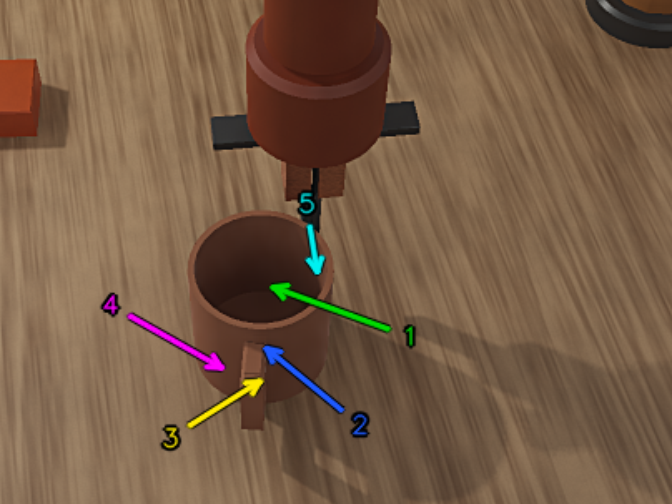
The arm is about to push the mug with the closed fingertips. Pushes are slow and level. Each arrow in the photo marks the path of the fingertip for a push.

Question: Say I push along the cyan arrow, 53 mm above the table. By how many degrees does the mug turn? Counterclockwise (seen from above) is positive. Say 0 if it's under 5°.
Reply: -16
